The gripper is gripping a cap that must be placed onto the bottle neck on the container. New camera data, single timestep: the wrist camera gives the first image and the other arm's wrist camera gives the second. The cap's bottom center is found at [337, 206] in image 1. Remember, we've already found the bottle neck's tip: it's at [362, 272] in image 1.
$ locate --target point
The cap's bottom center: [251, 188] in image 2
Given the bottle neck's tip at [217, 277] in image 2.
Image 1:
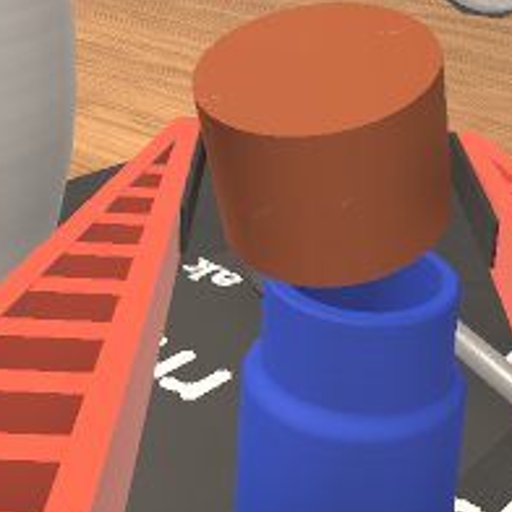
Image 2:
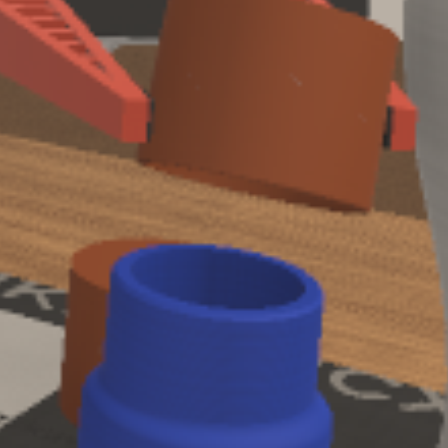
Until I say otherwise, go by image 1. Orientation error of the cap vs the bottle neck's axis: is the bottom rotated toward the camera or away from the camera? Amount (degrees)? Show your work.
If it were straight, the cap would be seen about 67° from end-on
It's seen about 51° from end-on
Its back end leans 67 - 51 = 16° toward the camera, so its bottom points away from the camera
=> Away, 16°
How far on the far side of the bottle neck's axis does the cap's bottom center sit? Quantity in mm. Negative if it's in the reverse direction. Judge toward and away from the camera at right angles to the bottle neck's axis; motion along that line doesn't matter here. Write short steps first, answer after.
Image 1: bottom at [337, 206], bottle neck at [362, 272]
Image 2: bottom at [251, 188], bottle neck at [217, 277]
Let g be the gap along the axis, d the offset away from image 1's camera, and s the offset to the right in image 1
s ≈ -5.5 mm
In image 1 it looks 10.9 mm out along the axis: 0.89 g + 0.45 d + 0.01 s = 10.9
In image 2 it looks 15.0 mm out along the axis: 0.95 g - 0.3 d - 0.07 s = 15.0
Solving: g = 14.2 mm, d = -3.7 mm
=> -3.7
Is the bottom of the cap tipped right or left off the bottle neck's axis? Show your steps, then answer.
Bottom at [337, 206]
20 mm back along its center line: [323, 113]
If it were straight, that would be at [345, 98]
The difference has a component of 20.2 px left
At about 5.9 px/mm, that's 20.2 / 5.9 = 3.4 mm
Its back end leans asin(3.4 / 20) = 10° that way, so its bottom points right
=> Right
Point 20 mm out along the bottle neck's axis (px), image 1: [371, 170]
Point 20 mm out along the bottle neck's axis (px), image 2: [227, 158]
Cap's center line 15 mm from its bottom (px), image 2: [267, 100]
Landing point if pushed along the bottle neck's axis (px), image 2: [244, 270]
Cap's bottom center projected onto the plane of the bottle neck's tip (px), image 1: [332, 279]
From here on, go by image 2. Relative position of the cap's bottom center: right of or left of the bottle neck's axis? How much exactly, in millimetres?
Right, 4.4 mm
